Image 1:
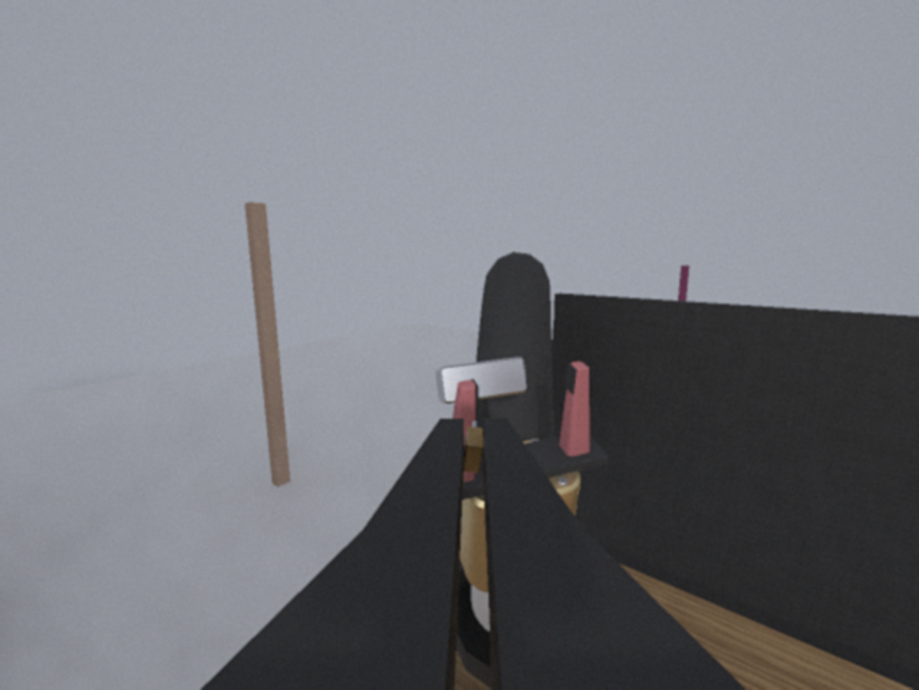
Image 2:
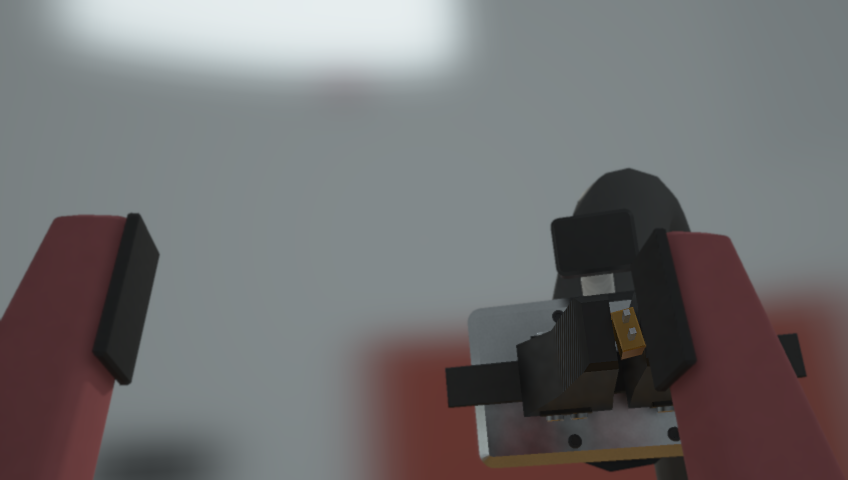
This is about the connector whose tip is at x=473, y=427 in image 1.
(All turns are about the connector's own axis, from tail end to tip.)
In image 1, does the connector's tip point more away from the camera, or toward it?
away
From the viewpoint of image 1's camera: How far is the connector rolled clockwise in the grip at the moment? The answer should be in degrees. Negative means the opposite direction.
9
